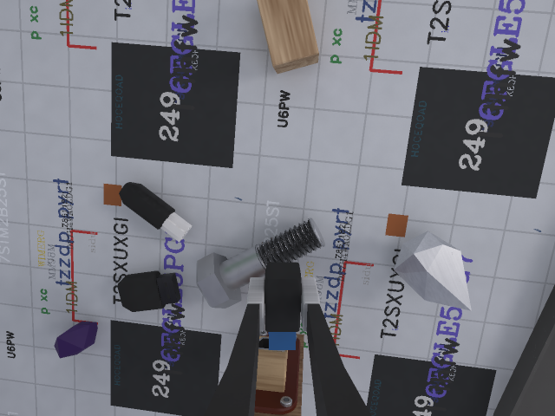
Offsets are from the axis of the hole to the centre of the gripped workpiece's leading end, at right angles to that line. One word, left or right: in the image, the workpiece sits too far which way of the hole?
right

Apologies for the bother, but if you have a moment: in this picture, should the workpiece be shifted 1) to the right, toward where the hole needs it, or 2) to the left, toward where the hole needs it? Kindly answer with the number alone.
2

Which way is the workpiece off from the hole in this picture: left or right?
right

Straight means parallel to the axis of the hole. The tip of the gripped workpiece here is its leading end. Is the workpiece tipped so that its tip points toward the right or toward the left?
Its tip points toward the right.

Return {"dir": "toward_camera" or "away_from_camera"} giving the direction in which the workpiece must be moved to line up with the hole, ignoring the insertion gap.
{"dir": "away_from_camera"}

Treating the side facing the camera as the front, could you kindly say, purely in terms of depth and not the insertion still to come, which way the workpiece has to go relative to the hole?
Toward the back

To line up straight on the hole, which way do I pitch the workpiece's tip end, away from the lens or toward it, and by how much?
Toward the lens, 22°
